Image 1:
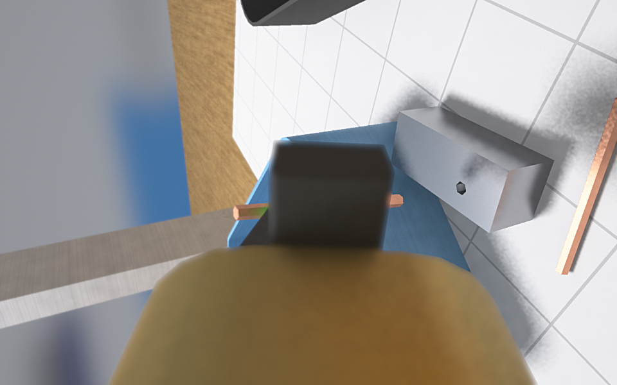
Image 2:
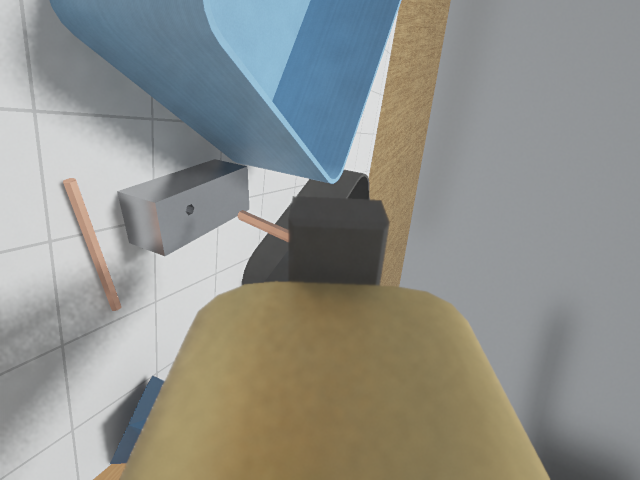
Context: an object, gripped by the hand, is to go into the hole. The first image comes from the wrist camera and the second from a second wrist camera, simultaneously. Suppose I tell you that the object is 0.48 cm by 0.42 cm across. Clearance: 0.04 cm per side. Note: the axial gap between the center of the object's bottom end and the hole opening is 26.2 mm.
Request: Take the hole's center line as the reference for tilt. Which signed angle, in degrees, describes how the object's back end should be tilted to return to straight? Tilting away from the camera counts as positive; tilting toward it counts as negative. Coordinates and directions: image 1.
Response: +5°
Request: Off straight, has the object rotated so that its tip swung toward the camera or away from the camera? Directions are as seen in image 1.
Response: Away from the camera
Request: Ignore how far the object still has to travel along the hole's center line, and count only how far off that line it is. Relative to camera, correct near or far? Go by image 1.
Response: Near
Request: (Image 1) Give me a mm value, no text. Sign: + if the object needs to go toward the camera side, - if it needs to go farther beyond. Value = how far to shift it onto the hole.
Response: 5.0
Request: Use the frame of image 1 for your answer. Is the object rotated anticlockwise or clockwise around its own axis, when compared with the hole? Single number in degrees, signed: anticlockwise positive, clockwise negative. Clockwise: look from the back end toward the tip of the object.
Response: 1
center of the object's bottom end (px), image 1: (399,200)
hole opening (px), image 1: (461,188)
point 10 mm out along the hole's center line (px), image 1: (441,192)
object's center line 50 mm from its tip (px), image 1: (281,209)
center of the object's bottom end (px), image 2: (240,214)
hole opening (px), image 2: (190,209)
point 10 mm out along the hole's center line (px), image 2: (206,214)
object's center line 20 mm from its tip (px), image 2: (277,231)
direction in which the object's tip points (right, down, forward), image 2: [-0.87, -0.38, 0.30]
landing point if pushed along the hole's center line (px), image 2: (196,202)
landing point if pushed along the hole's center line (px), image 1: (451,188)
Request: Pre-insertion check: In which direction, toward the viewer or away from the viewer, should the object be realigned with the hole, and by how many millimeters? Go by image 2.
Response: Toward the viewer, 2.5 mm
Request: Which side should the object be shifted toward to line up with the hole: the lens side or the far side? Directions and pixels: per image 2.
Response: the lens side
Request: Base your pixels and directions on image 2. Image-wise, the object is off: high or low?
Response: High
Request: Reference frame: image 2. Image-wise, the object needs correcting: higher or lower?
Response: Lower
